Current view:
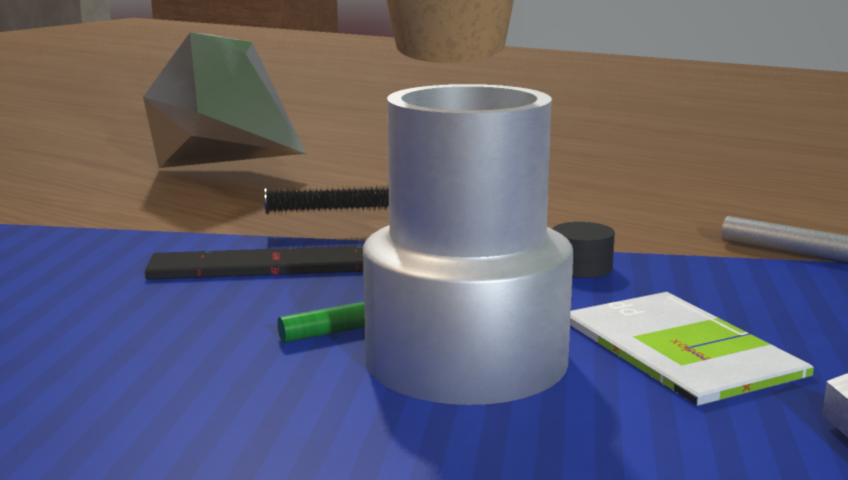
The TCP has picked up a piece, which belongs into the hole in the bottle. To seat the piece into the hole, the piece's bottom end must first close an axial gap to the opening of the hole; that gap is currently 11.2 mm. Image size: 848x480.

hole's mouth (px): [469, 97]
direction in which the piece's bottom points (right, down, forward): [0.02, 0.87, 0.50]
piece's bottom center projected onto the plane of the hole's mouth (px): [450, 89]
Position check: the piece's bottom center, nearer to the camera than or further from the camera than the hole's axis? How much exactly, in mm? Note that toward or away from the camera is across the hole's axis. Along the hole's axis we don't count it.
11.9 mm further
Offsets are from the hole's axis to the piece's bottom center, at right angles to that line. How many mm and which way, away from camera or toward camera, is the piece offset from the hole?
11.9 mm away from the camera.
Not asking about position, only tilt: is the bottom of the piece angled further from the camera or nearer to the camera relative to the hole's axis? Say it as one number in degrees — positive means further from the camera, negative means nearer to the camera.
11.6
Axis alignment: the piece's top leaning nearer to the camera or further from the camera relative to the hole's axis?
nearer
